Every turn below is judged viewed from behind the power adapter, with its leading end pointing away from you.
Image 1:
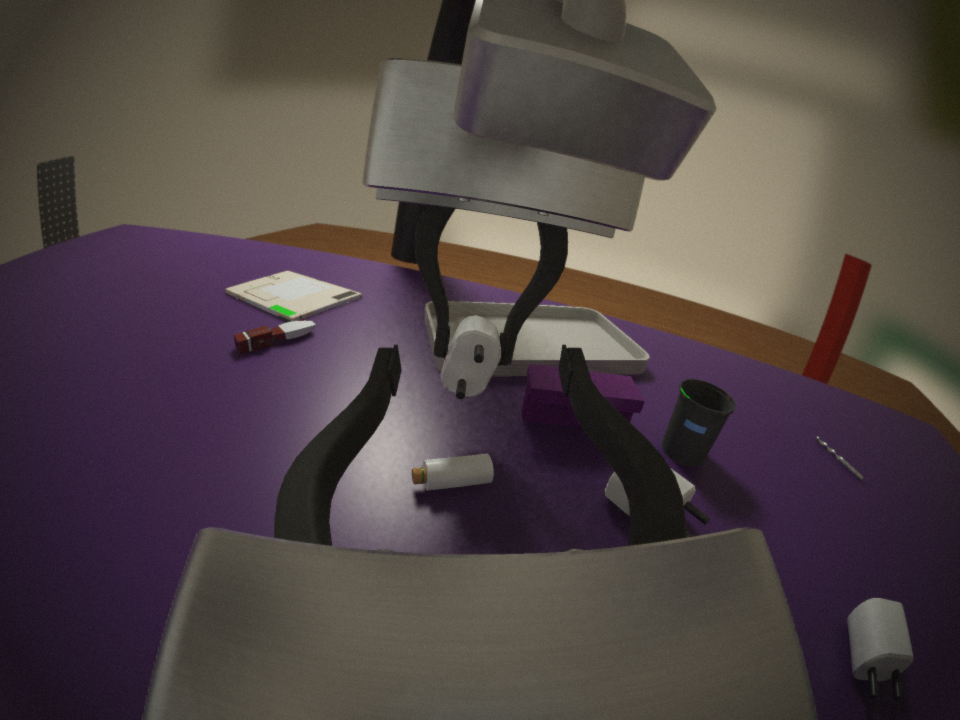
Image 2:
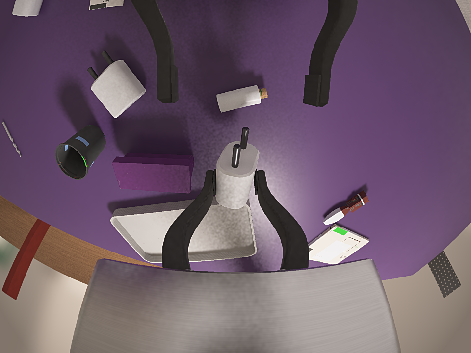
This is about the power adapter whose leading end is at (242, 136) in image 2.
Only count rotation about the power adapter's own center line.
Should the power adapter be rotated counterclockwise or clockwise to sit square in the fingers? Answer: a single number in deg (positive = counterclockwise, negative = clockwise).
-17
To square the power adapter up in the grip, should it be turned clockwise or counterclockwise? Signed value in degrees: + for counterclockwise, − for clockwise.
-17
